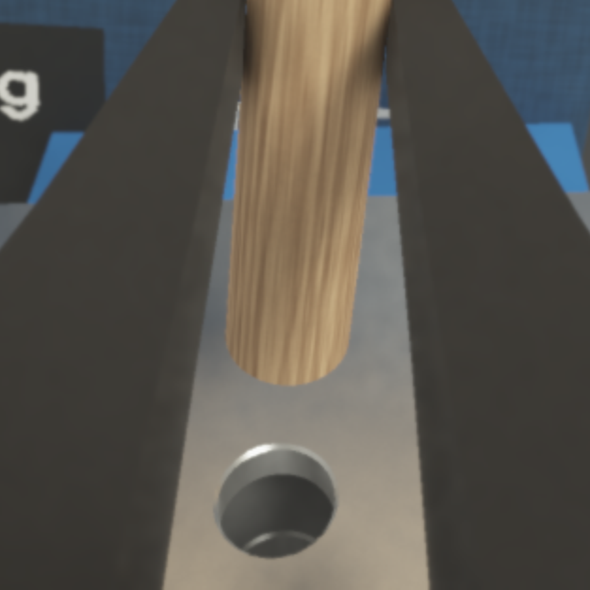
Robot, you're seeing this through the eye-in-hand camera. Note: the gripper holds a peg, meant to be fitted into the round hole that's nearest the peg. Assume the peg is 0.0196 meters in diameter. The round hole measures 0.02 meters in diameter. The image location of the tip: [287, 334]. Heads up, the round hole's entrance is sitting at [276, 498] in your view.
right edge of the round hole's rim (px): [334, 491]
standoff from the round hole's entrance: 35.8 mm
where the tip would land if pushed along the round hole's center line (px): [294, 485]

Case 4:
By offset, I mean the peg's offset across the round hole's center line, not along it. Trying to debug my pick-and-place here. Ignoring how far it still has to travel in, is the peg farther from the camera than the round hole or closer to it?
Farther

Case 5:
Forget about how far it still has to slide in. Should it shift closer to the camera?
Yes

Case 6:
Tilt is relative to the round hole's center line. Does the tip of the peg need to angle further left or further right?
Further right

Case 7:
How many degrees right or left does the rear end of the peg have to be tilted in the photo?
6° left.

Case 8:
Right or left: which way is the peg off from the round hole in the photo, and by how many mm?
Right, 3.2 mm
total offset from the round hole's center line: 3.7 mm
